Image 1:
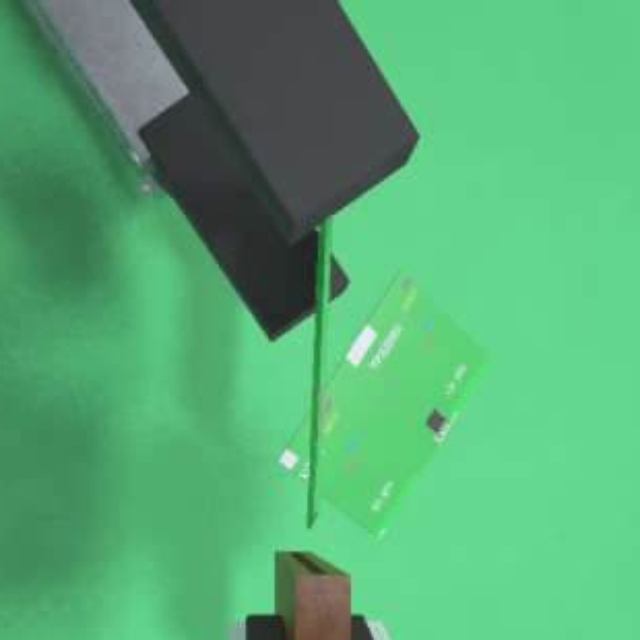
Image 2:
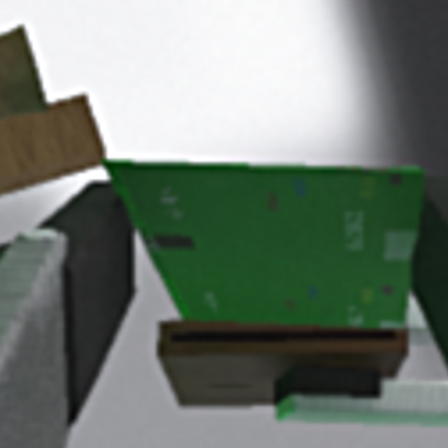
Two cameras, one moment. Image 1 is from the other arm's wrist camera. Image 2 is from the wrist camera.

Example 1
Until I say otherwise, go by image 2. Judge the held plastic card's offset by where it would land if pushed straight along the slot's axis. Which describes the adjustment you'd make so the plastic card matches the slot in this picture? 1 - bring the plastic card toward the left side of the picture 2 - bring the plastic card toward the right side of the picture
1

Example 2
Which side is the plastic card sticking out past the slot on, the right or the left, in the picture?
right

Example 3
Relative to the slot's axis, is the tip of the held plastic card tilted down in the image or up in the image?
Down

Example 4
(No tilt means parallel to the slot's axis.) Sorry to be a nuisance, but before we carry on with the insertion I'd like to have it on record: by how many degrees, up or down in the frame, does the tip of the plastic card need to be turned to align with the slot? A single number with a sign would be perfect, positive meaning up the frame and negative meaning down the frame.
+2°

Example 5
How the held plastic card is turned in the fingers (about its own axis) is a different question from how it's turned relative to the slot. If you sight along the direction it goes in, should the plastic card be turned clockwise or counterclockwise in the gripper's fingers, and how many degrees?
Counterclockwise, 5 degrees

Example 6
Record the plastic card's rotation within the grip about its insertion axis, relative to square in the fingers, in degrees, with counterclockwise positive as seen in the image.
-5°

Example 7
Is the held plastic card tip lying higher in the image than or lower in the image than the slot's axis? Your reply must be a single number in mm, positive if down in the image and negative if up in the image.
-1.3

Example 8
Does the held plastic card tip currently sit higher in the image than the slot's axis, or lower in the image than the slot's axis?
Higher

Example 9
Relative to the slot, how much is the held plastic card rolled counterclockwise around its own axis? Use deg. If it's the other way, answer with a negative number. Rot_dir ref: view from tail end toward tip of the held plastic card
-5
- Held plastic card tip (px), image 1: (311, 523)
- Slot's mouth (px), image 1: (304, 560)
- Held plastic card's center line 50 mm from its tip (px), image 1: (321, 279)
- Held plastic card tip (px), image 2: (292, 322)
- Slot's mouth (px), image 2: (283, 336)
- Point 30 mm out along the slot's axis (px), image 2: (284, 302)
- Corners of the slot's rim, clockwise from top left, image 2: (170, 332), (395, 329), (395, 339), (170, 342)
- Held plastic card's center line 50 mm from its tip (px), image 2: (277, 245)
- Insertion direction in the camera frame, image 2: [-0.03, 0.44, 0.90]
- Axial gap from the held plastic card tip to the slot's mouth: 7.8 mm
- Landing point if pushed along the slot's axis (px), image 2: (292, 330)
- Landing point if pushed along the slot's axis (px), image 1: (311, 561)

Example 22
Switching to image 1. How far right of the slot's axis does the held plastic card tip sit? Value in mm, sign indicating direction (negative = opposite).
1.5
